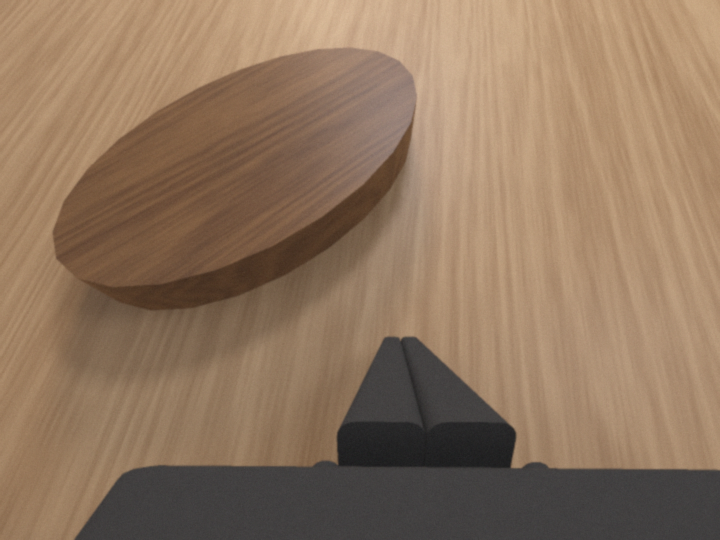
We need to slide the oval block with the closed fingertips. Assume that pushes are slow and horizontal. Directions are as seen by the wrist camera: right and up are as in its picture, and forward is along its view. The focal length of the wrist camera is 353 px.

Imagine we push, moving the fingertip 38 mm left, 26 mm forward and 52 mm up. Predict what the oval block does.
It slides along with almost no turn.

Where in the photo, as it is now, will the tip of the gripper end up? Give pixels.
[294, 207]

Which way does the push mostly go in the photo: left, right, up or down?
up

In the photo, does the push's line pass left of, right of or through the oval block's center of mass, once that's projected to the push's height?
Through it

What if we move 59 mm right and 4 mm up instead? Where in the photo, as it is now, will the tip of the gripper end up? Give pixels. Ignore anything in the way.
[584, 344]

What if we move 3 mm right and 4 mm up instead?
[410, 344]
